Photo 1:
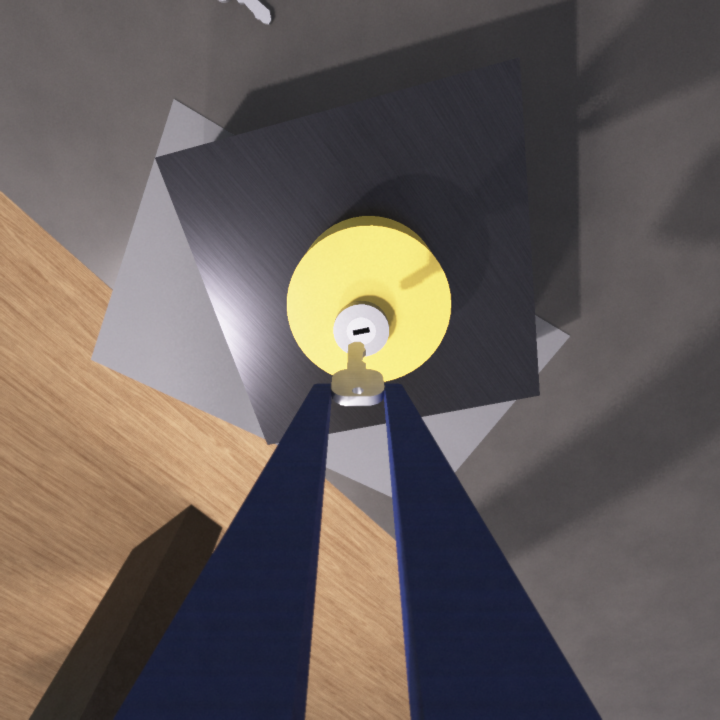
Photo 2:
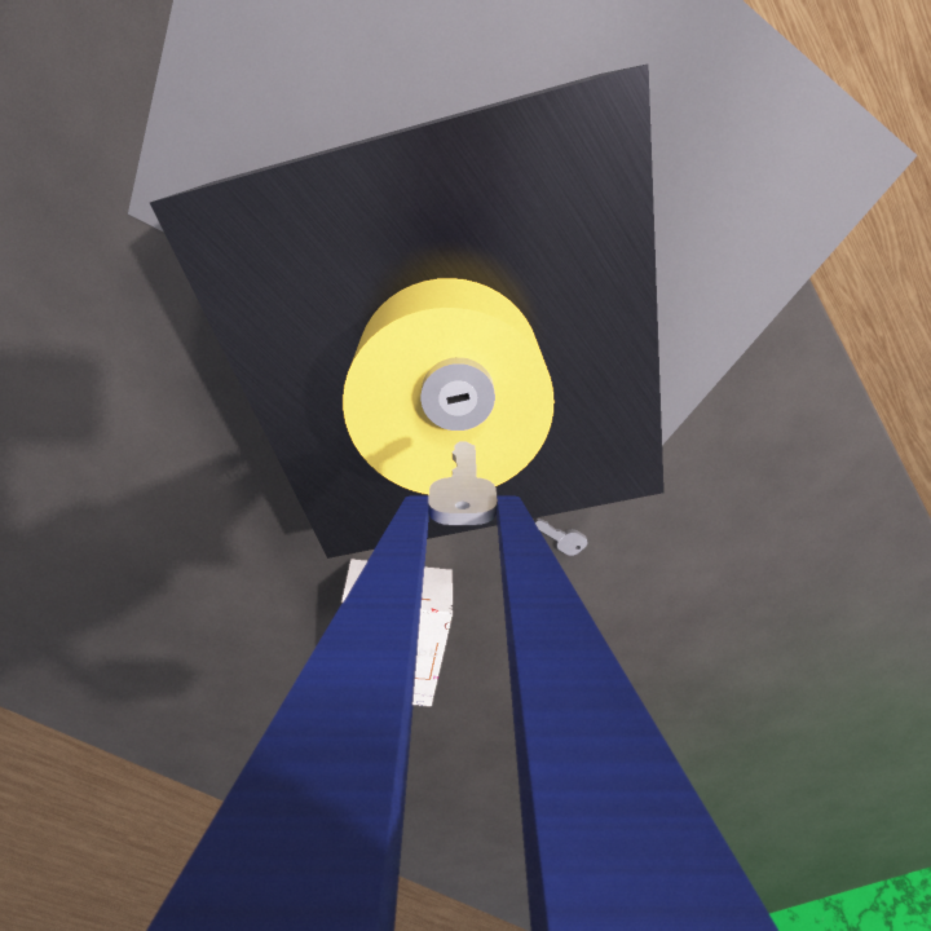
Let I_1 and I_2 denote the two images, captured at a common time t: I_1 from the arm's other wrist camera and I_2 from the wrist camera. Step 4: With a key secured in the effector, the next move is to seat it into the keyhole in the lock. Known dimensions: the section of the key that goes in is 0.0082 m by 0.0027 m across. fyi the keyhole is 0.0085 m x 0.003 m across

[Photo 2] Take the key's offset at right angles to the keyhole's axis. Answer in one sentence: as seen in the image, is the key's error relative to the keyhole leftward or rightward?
Its error is rightward.

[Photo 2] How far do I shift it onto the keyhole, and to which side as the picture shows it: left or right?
0.9 mm to the left

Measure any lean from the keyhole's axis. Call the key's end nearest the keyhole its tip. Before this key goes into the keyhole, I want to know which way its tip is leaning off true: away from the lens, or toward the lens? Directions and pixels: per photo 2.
Away from the lens

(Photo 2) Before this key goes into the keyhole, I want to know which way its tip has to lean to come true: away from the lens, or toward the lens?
Toward the lens

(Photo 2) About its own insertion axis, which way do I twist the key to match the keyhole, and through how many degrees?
Counterclockwise, through 13 degrees.

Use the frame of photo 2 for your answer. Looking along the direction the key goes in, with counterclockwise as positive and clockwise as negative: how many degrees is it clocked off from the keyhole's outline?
-13°

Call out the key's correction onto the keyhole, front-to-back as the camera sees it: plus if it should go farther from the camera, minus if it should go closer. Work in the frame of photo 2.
-4.3 mm

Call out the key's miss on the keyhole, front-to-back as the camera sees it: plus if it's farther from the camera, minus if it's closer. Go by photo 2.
+4.3 mm
